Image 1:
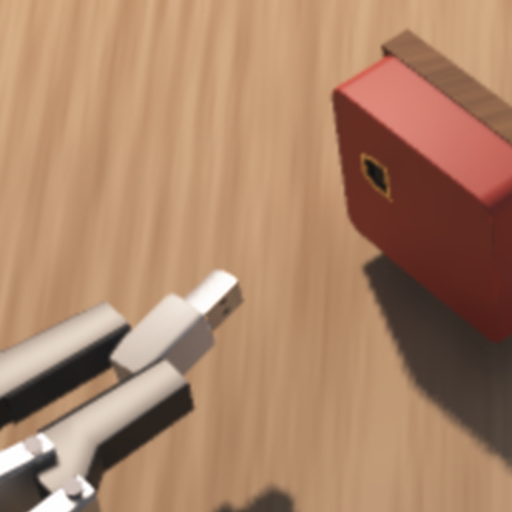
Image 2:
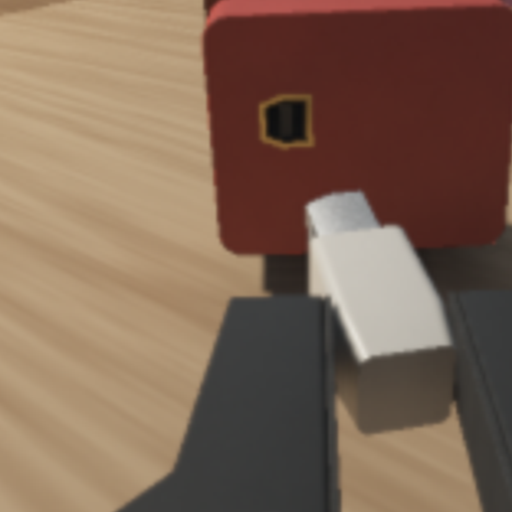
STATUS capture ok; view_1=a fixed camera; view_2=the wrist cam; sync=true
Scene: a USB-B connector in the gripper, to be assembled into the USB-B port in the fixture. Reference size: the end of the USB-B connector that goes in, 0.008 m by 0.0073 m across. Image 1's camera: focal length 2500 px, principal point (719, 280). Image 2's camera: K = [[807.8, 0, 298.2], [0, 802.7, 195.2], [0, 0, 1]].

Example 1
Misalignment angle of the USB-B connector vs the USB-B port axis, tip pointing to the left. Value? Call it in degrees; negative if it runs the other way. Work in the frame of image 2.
9

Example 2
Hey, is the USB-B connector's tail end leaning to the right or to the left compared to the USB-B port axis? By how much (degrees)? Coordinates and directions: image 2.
9° right

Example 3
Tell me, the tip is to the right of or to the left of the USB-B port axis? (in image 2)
Right

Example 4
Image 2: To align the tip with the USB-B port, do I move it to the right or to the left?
Left

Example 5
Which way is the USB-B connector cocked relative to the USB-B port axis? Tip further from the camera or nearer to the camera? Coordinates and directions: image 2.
Nearer

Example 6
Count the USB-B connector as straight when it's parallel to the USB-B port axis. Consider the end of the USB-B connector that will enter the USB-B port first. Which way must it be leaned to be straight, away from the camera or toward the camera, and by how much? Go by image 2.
Away from the camera, 6°

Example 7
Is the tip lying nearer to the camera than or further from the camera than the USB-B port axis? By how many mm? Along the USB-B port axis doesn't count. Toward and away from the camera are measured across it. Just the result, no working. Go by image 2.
2.7 mm nearer

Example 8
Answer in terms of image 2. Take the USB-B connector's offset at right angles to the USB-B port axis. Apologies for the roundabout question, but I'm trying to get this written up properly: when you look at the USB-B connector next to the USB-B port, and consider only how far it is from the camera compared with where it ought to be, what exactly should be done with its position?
Move it farther from the camera
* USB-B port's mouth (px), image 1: (375, 174)
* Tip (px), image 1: (229, 283)
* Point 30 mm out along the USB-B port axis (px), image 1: (276, 237)
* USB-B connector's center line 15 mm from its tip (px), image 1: (184, 327)
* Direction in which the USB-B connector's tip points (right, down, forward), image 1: [0.59, -0.66, 0.47]
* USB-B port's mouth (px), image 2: (286, 121)
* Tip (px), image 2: (334, 219)
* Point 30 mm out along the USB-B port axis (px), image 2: (287, 186)
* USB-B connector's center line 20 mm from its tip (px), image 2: (373, 311)
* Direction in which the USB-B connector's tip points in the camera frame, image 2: [-0.18, -0.50, 0.85]
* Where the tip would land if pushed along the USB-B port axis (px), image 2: (318, 105)
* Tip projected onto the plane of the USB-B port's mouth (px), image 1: (391, 179)

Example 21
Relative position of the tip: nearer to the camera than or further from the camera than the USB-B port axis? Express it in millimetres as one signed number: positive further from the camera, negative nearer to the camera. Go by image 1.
-6.2
